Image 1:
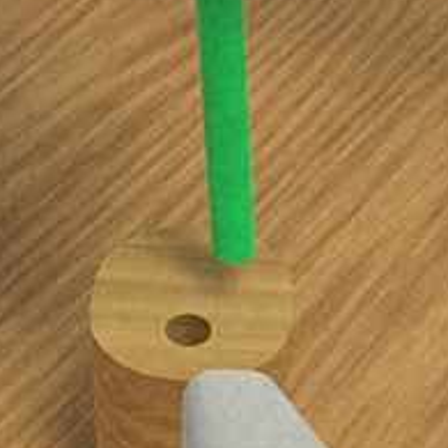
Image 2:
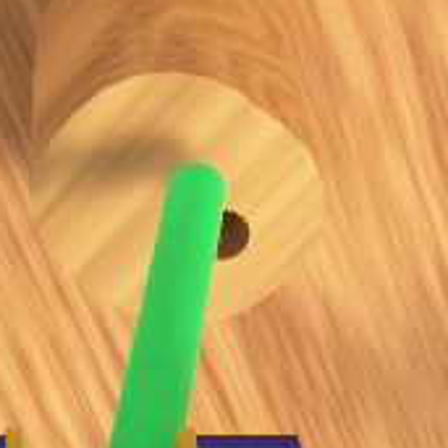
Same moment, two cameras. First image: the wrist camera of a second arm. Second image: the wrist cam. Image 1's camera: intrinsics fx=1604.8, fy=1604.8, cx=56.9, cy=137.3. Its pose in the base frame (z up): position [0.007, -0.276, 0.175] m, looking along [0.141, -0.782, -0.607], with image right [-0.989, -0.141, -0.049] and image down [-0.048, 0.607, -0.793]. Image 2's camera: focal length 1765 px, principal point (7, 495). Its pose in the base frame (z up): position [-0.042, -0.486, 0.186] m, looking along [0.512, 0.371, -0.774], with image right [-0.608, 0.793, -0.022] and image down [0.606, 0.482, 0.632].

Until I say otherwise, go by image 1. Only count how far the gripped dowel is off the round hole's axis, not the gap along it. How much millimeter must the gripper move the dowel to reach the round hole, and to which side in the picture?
5.4 mm to the left

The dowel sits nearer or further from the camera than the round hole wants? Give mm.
Further, 7.5 mm.

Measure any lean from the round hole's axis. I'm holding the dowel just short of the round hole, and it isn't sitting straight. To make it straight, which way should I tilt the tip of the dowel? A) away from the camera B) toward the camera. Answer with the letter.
A

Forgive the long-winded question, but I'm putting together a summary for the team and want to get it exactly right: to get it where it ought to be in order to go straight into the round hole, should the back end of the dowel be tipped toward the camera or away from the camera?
Toward

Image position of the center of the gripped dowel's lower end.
(233, 253)

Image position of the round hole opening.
(188, 330)

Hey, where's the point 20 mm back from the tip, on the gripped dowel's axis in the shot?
(225, 110)

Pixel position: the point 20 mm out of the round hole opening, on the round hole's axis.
(188, 204)

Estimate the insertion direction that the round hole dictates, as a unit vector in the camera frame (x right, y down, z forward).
[0.05, 0.79, 0.61]

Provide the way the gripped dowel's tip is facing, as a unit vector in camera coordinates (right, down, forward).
[0.10, 0.87, 0.48]

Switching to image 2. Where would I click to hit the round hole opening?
(220, 235)

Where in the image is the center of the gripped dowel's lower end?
(197, 187)

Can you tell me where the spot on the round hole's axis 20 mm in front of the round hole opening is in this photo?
(236, 352)

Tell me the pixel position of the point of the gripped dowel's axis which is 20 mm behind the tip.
(175, 299)

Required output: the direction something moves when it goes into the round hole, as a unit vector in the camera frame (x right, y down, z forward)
[0.02, -0.63, 0.77]

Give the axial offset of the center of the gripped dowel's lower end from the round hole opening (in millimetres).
6.1 mm

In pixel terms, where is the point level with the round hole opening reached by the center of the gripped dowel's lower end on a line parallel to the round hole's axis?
(193, 155)

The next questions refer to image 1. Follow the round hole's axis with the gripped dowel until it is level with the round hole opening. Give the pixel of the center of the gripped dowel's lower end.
(232, 289)

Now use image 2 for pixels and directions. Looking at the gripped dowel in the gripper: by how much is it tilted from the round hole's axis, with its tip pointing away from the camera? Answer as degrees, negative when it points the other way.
3
